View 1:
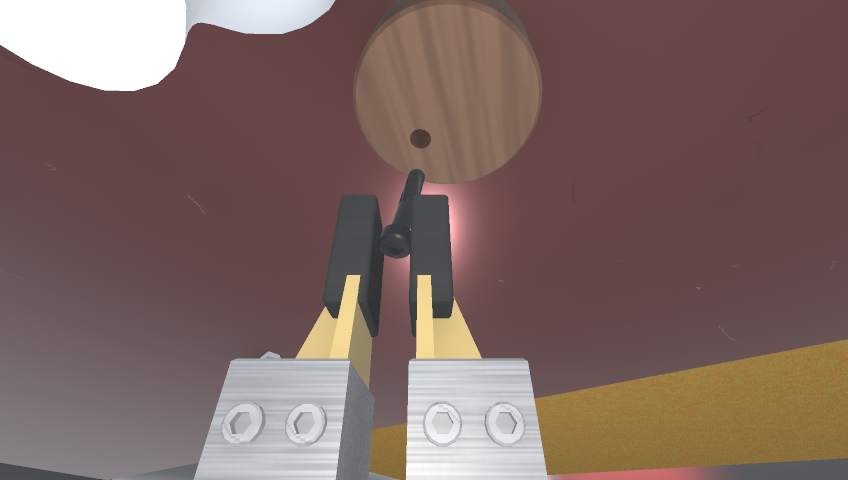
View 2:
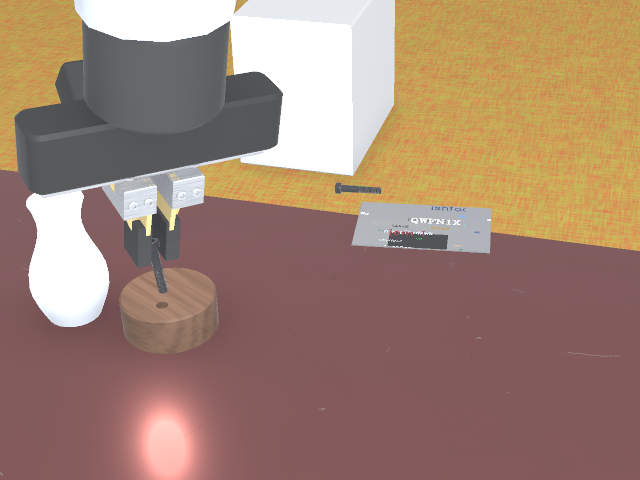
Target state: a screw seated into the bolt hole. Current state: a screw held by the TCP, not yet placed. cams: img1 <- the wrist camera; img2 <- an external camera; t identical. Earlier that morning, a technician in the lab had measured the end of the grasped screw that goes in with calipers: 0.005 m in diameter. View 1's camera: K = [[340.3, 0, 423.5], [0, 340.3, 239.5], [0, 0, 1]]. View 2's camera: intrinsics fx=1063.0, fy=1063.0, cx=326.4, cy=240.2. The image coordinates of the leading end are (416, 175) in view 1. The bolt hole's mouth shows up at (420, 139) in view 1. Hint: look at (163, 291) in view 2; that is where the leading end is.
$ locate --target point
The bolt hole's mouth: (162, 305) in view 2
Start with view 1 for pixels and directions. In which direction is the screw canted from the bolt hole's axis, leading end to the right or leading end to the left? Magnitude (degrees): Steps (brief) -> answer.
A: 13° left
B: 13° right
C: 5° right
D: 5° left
Leading end at (416, 175)
30 mm back along its center line: (395, 244)
If it were straight, that would be at (405, 253)
The difference has a component of 10.8 px to the left
At about 4.35 px/mm, that's 10.8 / 4.35 = 2.5 mm
Its tail end leans asin(2.5 / 30) = 5° that way, so its leading end points to the right
So: C
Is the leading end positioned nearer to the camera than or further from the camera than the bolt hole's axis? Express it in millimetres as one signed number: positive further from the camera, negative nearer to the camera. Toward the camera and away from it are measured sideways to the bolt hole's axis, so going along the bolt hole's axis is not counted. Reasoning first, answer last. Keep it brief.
View 1: leading end at (416, 175), bolt hole at (420, 139)
View 2: leading end at (163, 291), bolt hole at (162, 305)
Let g be the gap along the axis, d the offset away from view 1's camera, and s the offset to the right in view 1
s ≈ 0.7 mm
In view 1 it looks 10.4 mm out along the axis: 0.51 g + 0.86 d - 0.01 s = 10.4
In view 2 it looks 7.3 mm out along the axis: 0.82 g - 0.56 d + 0.11 s = 7.3
Solving: g = 12.2 mm, d = 4.9 mm
So: 4.9
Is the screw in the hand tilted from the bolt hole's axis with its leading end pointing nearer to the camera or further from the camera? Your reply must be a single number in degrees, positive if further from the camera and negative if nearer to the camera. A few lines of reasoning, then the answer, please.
If it were straight, the screw would be seen about 37° from end-on
It's seen about 33° from end-on
Its tail end leans 37 - 33 = 4° nearer to the camera, so its leading end points further from the camera
So: 4
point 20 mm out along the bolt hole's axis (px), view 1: (414, 178)
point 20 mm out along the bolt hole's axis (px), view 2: (158, 274)
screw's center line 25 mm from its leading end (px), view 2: (153, 251)
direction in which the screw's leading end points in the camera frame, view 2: [0.13, 0.86, 0.49]
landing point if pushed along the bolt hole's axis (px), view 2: (165, 309)
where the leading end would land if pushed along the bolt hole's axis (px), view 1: (420, 153)
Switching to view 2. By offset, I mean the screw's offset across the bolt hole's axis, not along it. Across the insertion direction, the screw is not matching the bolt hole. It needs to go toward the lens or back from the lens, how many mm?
Back from the lens, 4.7 mm.
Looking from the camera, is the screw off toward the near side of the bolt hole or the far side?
Near side
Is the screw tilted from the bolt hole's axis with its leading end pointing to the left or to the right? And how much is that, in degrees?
right, 5°
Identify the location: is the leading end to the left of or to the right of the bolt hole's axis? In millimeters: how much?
right, 1.6 mm
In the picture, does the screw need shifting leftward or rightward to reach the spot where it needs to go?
It needs shifting leftward.
